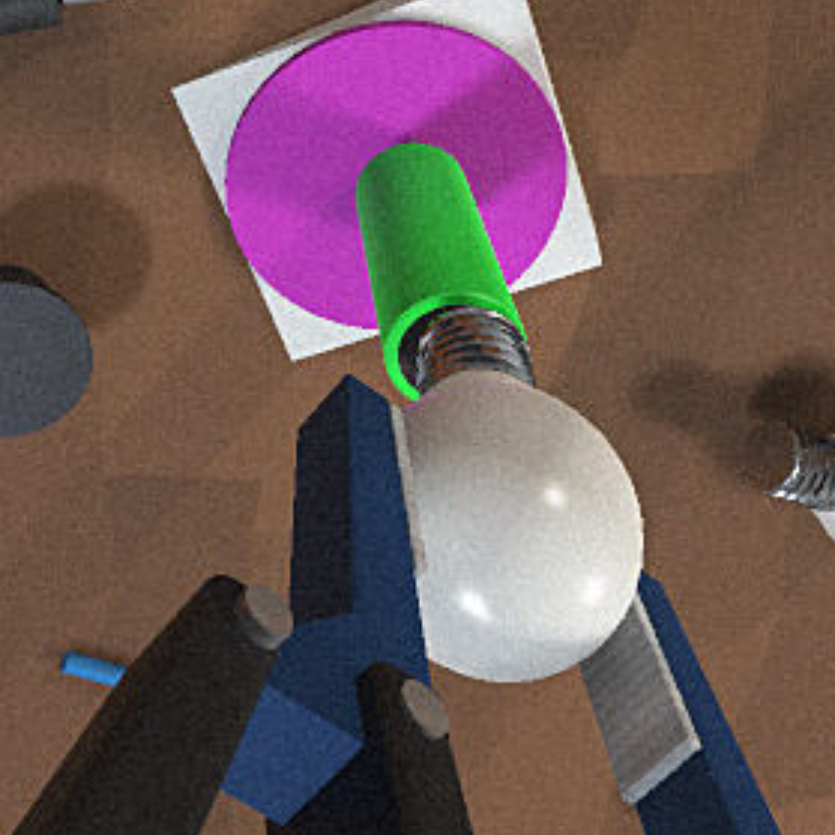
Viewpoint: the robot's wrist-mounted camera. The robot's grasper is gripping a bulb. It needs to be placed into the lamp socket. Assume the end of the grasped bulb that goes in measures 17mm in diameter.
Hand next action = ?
Swing the bulb's tail end 5° right and 3° farther from the camera, pivoting on its leading end. Shift the bulb 2.5 mm left and 1.8 mm farther from the camera. Then slide it straight in.
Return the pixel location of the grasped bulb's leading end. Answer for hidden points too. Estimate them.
(471, 351)
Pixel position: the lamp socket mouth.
(455, 353)
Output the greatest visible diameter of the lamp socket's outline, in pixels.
117 px
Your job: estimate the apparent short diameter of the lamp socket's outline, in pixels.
95 px
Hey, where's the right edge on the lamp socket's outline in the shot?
(512, 339)
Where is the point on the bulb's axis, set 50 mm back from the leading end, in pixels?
(502, 601)
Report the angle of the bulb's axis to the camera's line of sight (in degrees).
34°
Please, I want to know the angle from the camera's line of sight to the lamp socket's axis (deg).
37°
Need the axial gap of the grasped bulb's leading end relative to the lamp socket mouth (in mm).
2.9 mm
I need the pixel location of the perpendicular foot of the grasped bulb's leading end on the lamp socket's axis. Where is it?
(458, 364)
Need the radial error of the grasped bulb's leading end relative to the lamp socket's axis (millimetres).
3.0 mm
